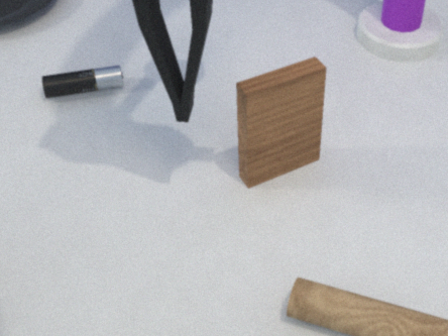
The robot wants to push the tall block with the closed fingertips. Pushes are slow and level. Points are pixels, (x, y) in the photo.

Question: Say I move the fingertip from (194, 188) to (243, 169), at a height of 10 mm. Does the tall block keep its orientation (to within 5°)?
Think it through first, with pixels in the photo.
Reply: In the photo, it goes mostly right.
The center of mass is at (280, 124). Projected to the push's height, it's at (280, 159).
The push's line passes through the center of mass.
Pushing right, through the center of mass, slides it with almost no turn.
Answer: Yes
